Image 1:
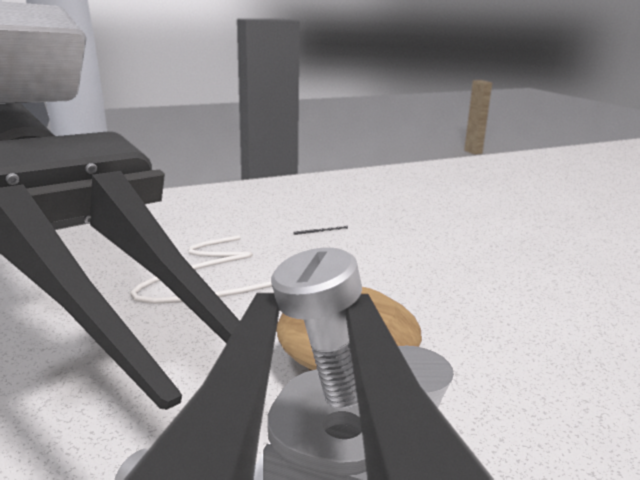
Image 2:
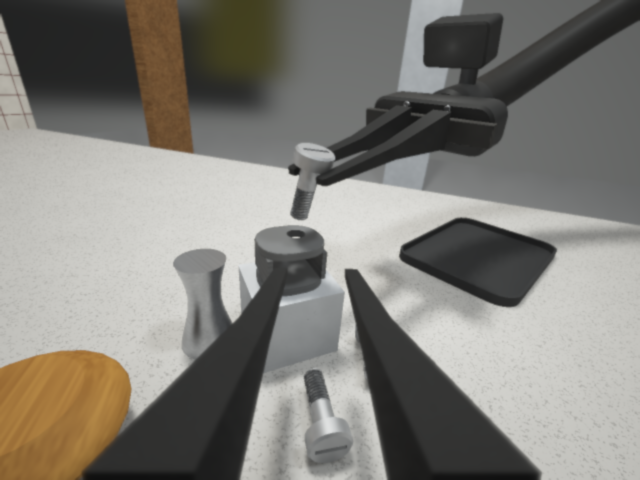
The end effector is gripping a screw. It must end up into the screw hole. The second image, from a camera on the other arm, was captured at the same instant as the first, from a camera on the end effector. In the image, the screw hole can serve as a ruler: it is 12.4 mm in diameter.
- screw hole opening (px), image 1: (343, 424)
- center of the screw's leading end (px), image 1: (345, 395)
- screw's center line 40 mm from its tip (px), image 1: (315, 276)
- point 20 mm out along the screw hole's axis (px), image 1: (346, 369)
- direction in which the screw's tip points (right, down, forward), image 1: [0.21, 0.88, 0.42]
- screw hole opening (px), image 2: (296, 233)
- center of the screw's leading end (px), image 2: (298, 215)
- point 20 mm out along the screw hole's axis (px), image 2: (297, 204)
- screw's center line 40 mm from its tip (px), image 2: (314, 155)
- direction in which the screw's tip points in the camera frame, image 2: [-0.26, 0.79, 0.55]
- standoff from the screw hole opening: 12 mm
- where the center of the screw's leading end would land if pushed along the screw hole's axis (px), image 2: (298, 233)
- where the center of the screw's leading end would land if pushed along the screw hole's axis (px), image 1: (343, 428)
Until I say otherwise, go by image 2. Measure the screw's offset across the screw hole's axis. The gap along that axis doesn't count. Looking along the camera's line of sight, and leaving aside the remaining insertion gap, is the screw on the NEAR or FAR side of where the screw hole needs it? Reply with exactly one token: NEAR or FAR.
FAR
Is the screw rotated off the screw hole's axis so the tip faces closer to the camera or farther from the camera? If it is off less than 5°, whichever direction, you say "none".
farther
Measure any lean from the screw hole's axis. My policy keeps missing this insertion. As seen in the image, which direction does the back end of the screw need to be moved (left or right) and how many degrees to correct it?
Left, 11 degrees
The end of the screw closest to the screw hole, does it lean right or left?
It leans left.
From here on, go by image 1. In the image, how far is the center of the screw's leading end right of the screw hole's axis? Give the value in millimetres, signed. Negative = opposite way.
0
